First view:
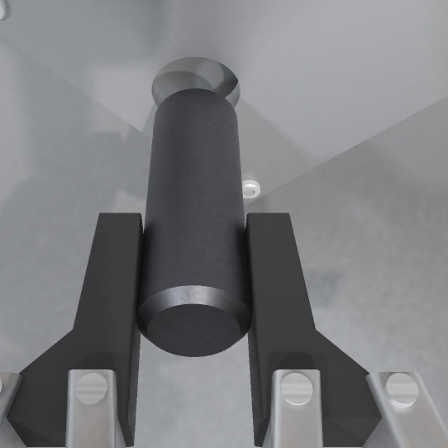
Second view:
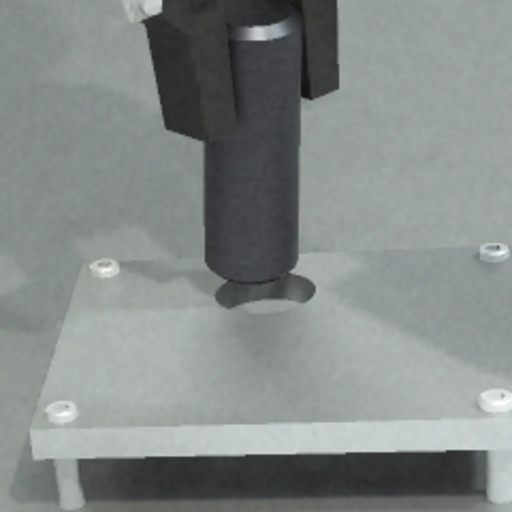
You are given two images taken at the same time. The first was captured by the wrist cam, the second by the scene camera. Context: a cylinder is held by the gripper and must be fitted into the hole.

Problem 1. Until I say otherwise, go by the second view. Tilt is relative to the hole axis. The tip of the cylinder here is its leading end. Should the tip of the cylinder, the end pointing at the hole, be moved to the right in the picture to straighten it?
Yes
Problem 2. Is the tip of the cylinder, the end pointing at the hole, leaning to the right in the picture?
No
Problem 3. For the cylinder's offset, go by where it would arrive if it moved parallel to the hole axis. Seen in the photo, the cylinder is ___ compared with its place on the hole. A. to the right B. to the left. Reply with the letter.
B
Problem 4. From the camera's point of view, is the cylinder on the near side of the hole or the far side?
The far side.
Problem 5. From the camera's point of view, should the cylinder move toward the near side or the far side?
Toward the near side.
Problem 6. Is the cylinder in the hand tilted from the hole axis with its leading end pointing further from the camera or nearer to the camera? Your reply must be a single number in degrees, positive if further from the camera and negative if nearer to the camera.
7
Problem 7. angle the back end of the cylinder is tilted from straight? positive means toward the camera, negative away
+7°
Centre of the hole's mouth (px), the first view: (195, 92)
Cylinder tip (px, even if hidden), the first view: (195, 118)
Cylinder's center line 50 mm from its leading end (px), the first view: (194, 290)
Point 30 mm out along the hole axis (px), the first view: (192, 192)
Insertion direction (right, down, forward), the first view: [0.03, -0.78, 0.63]
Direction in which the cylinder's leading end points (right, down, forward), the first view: [0.01, -0.68, 0.73]
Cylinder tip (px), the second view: (251, 266)
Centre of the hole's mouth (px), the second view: (265, 292)
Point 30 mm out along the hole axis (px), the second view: (254, 158)
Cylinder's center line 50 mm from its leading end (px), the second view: (252, 49)
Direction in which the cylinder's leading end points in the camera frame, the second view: [0.09, 0.86, 0.51]
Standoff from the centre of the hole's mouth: 5 mm
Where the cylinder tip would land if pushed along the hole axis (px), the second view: (253, 287)
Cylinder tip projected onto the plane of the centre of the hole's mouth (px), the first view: (196, 103)
